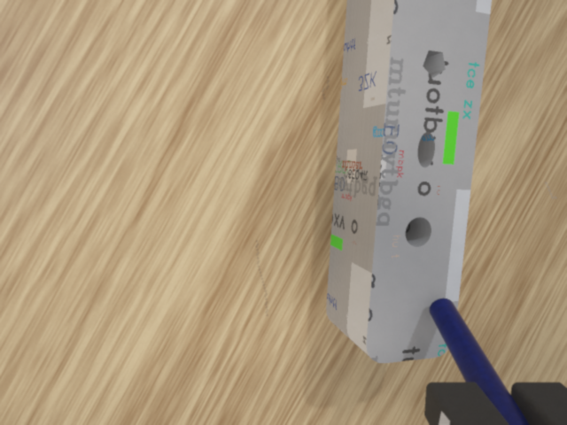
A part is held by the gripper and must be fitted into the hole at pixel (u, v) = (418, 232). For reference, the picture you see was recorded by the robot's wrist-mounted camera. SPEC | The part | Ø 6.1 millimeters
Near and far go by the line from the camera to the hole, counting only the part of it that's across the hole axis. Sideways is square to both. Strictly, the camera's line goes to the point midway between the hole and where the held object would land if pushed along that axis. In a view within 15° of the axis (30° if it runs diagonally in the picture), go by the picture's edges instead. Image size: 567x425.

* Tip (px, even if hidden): (440, 306)
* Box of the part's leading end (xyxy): [431, 298, 450, 314]
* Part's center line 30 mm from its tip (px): (496, 404)
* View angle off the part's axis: 40°
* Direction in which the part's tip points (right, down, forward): [0.00, -0.40, 0.92]
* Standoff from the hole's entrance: 2.2 mm
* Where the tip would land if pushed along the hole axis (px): (435, 303)

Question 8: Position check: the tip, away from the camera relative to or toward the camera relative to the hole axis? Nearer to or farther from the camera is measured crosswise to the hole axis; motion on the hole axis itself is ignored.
Away

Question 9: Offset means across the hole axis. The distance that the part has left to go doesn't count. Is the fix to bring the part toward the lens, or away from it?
Toward the lens, 12.9 mm.

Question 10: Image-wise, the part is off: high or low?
Low

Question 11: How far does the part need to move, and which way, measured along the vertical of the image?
14.7 mm toward the top

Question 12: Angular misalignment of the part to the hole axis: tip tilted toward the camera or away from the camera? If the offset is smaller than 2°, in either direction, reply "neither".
Away

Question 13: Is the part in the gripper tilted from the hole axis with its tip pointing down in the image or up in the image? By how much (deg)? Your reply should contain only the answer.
Up, 21°

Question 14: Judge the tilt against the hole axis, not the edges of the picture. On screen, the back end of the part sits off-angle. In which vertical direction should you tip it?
Up
